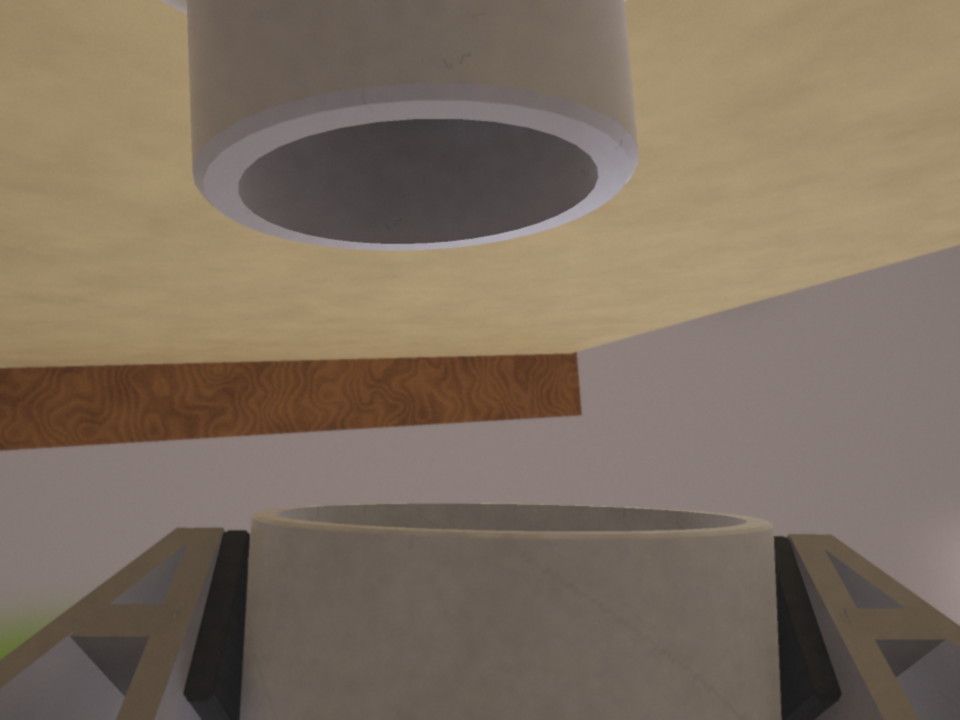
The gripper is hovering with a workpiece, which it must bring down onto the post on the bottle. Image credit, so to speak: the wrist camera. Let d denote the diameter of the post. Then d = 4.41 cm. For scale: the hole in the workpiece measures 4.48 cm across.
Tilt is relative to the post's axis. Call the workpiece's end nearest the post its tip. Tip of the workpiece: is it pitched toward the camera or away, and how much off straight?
Away, 3°

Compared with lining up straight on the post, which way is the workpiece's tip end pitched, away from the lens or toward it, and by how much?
Away from the lens, 3°

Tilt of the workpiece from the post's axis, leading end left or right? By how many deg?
Right, 5 degrees

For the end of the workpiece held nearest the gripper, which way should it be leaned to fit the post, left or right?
right

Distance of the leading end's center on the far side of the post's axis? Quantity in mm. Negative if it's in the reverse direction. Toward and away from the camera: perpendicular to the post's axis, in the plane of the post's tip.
0.3

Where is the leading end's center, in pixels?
x=508, y=513

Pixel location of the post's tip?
x=421, y=196

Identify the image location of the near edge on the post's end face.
x=403, y=101

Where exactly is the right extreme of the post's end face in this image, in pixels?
x=624, y=183

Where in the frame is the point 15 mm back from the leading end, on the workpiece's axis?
x=507, y=671

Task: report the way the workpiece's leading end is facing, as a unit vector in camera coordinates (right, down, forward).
[0.01, -0.99, 0.14]

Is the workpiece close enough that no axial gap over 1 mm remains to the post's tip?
No

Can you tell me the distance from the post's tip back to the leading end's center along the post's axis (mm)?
32.9 mm

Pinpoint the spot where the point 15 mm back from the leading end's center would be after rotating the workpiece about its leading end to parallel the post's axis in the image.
x=519, y=668

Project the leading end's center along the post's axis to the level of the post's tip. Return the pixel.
x=485, y=193
